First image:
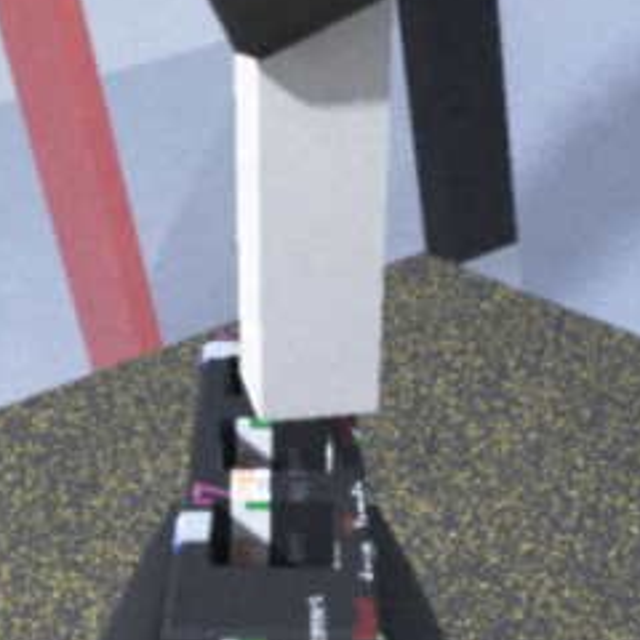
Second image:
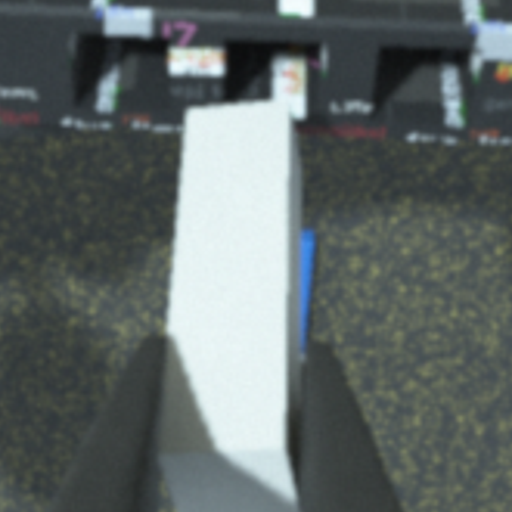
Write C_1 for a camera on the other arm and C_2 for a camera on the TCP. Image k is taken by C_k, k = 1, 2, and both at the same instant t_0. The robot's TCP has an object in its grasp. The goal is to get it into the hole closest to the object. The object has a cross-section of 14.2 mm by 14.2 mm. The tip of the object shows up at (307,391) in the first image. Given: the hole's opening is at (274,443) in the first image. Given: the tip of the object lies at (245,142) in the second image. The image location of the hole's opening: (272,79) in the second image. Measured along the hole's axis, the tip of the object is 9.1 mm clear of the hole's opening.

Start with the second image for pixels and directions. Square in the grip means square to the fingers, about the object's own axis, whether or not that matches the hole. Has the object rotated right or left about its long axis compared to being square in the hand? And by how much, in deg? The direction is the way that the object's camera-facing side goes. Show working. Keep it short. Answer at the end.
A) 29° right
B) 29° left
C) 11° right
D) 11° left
Across its tip, its midline runs from (196,146) to (295,137)
Square in the fingers, that would run from (195,140) to (295,144)
So it's rolled about 11° left
Answer: D

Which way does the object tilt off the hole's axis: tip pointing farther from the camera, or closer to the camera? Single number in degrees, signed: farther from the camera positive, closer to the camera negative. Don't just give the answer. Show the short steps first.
If it were straight, the object would be seen about 43° from end-on
It's seen about 43° from end-on
Its tail end leans 43 - 43 = 0°
Answer: 0

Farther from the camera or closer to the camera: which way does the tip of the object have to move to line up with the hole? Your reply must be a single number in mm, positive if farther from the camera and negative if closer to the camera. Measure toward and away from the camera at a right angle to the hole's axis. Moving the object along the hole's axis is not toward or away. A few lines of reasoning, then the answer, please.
The second image: tip at (245,142), hole at (272,79)
The first image: tip at (307,391), hole at (274,443)
Let g be the gap along the axis, d the offset away from the second image's camera, and s the offset to the right in the second image
s ≈ -3.5 mm
In the second image it looks 8.9 mm out along the axis: 0.65 g + 0.76 d + 0.01 s = 8.9
In the first image it looks 6.5 mm out along the axis: 0.89 g + 0.01 d + 0.46 s = 6.5
Solving: g = 9.1 mm, d = 4.0 mm
Answer: -4.0

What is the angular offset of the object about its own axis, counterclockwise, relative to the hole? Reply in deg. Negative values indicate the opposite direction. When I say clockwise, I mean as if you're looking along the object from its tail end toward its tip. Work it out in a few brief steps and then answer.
Across its tip, its midline runs from (196,146) to (295,137)
Matched to the hole, that would run from (195,140) to (295,144)
So it's rolled about 11° counterclockwise
Answer: 11
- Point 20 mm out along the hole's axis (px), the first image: (276,298)
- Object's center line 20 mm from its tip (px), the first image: (308,235)
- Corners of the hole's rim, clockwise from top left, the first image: (220,418), (328,419), (332,471), (215,469)
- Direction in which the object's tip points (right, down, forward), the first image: [0.01, 0.89, 0.45]
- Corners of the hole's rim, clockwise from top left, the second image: (222,38), (326,42), (319,119), (220,115)
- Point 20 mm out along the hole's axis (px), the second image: (270,177)
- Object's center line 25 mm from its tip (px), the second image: (239,272)
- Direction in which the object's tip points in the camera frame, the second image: [0.05, -0.73, 0.69]
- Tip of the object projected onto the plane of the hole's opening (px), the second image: (247,99)
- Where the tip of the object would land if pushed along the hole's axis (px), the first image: (305,456)
